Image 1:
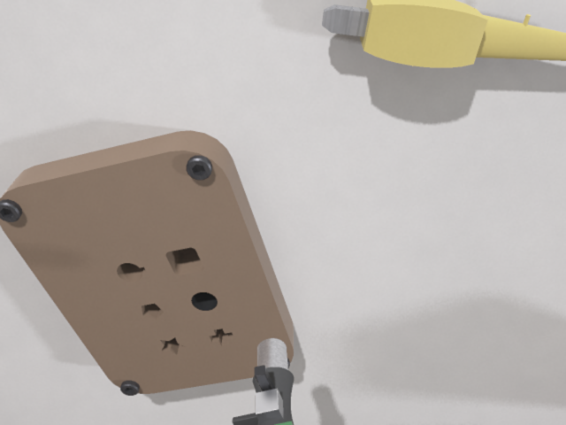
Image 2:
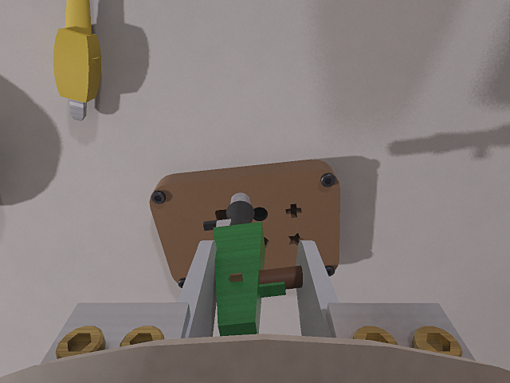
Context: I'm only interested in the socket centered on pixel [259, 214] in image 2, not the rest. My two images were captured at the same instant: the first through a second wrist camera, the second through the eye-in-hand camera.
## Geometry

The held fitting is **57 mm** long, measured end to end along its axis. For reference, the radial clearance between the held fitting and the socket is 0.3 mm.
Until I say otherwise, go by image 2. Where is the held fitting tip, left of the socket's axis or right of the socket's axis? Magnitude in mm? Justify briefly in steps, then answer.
Leading end at (240, 201), socket at (259, 214)
Gap along the axis ≈ 25.0 mm
Pushed straight in, it lands at (242, 170)
Its miss has a component of 17.4 px left
Scale that way ≈ 2.29 px/mm
Offset = 17.4 / 2.29 = 7.6 mm
Answer: left, 7.6 mm

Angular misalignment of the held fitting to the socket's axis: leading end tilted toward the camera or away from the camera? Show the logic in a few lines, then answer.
If it were straight, the held fitting would be seen about 31° from end-on
It's seen about 26° from end-on
Its tail end leans 31 - 26 = 5° toward the camera, so its leading end points away from the camera
Answer: away

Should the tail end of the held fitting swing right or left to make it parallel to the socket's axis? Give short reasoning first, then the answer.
Leading end at (240, 201)
50 mm back along its center line: (238, 306)
If it were straight, that would be at (231, 319)
The difference has a component of 7.4 px right
At about 4.68 px/mm, that's 7.4 / 4.68 = 1.6 mm
Its tail end leans asin(1.6 / 50) = 2° that way, so its leading end points left
Answer: left

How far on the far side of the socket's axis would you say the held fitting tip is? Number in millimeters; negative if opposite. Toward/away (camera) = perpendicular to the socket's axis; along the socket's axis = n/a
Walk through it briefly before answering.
Image 2: leading end at (240, 201), socket at (259, 214)
Image 1: leading end at (271, 347), socket at (204, 301)
Let g be the gap along the axis, d the offset away from image 2's camera, and s the offset to the right in image 2
s ≈ -7.6 mm
In image 2 it looks -4.7 mm out along the axis: 0.54 g + 0.84 d + 0.04 s = -4.7
In image 1 it looks 17.6 mm across the axis (right is positive): -0.94 d + 0.34 s = 17.6
Solving: g = 25.3 mm, d = -21.5 mm
Answer: -21.5

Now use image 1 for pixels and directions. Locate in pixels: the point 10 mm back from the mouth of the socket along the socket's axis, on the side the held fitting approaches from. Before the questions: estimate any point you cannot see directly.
(199, 328)

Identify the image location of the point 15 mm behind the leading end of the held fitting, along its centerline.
(274, 403)

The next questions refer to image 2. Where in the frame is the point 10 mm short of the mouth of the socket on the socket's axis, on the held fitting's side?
(259, 227)

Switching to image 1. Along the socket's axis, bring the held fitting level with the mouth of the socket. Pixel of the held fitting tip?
(274, 275)

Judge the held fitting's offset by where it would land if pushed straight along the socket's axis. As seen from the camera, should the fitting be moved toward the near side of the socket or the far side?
far
